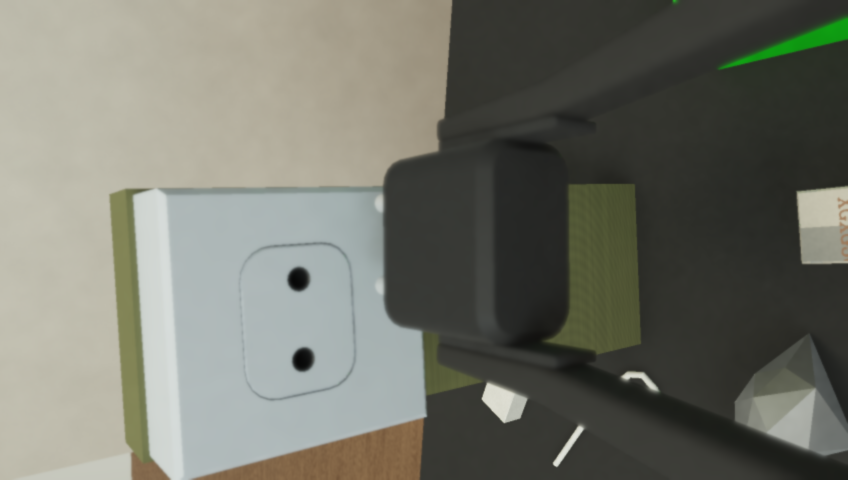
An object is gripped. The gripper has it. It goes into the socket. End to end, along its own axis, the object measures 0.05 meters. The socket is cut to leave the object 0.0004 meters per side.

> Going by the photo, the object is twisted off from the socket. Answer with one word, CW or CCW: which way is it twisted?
CW
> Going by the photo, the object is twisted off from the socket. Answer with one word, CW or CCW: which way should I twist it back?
CCW
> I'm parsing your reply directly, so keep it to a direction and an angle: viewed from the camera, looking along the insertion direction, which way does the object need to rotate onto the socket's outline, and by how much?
counterclockwise 3°
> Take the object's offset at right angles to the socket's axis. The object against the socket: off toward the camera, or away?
away
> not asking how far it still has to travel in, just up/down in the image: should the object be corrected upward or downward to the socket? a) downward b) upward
a
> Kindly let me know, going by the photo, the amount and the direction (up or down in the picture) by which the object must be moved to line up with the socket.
Down, 19.3 mm
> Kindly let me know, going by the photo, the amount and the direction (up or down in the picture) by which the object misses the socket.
Up, 19.3 mm
